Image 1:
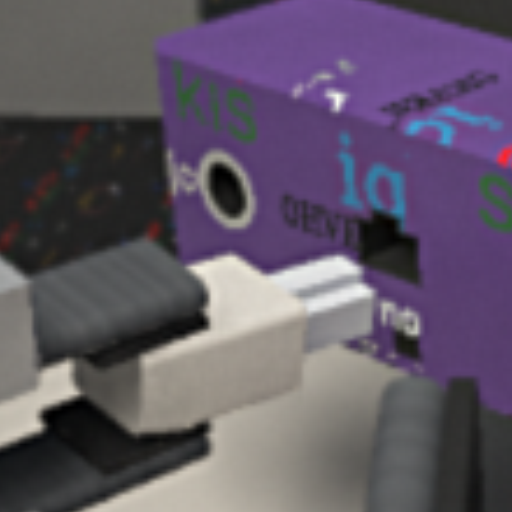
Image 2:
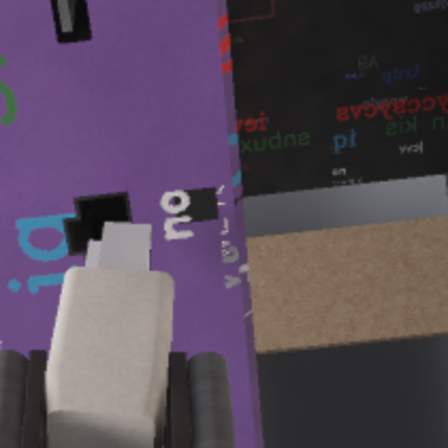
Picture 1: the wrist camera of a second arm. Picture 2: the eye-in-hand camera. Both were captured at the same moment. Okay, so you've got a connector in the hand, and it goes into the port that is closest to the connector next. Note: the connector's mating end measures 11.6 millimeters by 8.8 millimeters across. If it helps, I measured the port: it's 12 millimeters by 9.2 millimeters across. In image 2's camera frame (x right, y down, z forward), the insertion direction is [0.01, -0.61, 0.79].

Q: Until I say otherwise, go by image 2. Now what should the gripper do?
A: Tilt the connector's tail end 4 deg right and 4 deg closer to the camera, pivoting on its tip. Twist it 9 deg counterclockwise, as seen from its tail end. Shift the connector 3.2 mm left and 2.0 mm farther from the camera. Then push it straight in.

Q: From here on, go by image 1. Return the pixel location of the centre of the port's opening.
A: (387, 250)

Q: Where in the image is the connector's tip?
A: (349, 295)

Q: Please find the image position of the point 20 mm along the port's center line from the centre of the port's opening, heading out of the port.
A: (286, 295)

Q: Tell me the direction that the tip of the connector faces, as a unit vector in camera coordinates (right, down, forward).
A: [0.67, -0.29, 0.69]

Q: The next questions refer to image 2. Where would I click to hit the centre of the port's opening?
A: (106, 232)

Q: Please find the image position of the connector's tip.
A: (127, 255)

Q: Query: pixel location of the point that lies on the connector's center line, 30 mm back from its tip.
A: (109, 396)

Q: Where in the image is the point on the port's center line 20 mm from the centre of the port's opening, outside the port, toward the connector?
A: (104, 307)

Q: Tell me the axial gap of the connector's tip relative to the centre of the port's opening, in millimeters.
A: 9.6 mm

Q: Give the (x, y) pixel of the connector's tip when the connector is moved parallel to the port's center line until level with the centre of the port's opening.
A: (128, 221)

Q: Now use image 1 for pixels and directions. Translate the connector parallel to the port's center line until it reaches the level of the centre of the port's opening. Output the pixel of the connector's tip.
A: (396, 273)

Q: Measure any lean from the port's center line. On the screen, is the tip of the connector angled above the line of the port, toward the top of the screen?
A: No

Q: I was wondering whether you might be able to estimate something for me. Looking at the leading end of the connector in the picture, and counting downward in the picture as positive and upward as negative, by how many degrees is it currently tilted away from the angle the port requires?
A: +6°
